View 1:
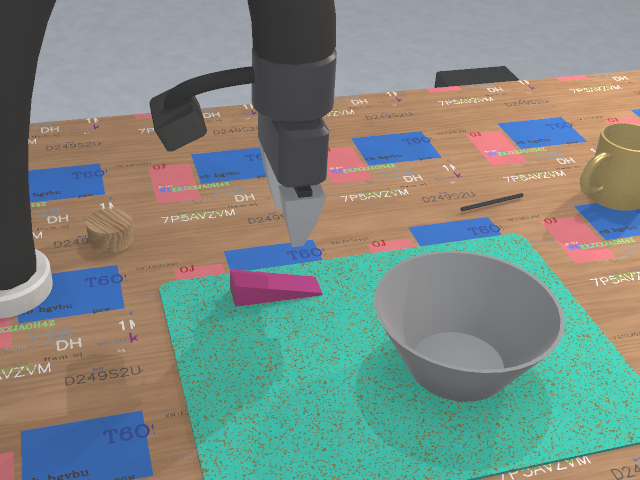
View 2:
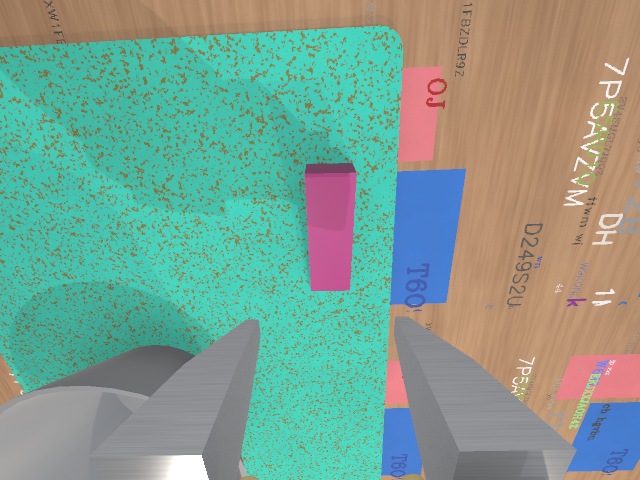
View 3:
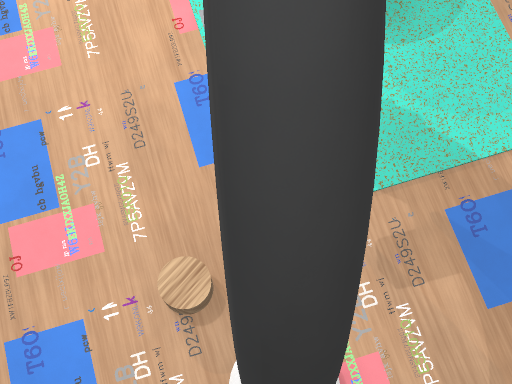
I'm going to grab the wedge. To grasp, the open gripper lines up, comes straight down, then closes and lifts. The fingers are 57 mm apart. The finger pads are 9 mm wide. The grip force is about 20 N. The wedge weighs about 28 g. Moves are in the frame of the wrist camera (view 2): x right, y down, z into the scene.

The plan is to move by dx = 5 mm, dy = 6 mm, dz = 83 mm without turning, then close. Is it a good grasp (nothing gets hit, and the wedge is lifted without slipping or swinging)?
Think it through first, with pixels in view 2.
Open fingertips: (289, 303) and (373, 301)
Their height above the table: 6 mm
Way in: clear.
Between the pads: nothing. They close 14 mm to the side of it.
Answer: No.

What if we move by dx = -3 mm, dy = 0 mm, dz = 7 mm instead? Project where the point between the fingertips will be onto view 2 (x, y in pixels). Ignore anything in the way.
(319, 321)

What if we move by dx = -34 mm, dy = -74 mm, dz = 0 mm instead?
(246, 150)

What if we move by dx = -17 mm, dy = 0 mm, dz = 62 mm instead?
(297, 299)

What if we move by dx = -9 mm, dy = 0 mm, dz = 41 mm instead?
(309, 306)
